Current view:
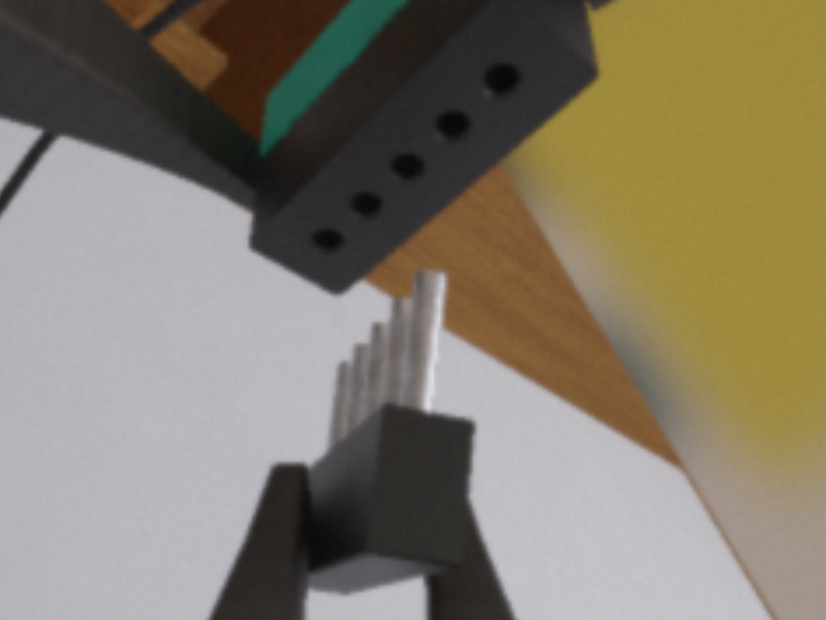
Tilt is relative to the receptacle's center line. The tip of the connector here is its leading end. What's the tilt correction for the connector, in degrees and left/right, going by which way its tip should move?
6° left
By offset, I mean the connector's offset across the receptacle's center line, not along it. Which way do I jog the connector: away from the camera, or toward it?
toward
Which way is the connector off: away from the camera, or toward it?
away
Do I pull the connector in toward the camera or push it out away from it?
Pull it in toward the camera, 6.8 mm.
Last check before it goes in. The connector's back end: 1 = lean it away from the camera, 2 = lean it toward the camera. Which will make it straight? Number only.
2
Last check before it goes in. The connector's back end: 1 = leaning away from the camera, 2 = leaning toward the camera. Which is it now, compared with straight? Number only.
1
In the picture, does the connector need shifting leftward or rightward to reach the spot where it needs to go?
It needs shifting rightward.
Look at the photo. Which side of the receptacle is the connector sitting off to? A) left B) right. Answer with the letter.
A
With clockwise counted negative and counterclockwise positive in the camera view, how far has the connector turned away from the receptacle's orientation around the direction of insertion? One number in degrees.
+22°
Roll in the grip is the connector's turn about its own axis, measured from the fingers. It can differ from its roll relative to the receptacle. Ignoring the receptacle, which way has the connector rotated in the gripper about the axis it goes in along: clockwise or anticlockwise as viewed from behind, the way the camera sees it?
clockwise
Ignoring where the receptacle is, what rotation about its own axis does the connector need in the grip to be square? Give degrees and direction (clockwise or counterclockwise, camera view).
17° counterclockwise
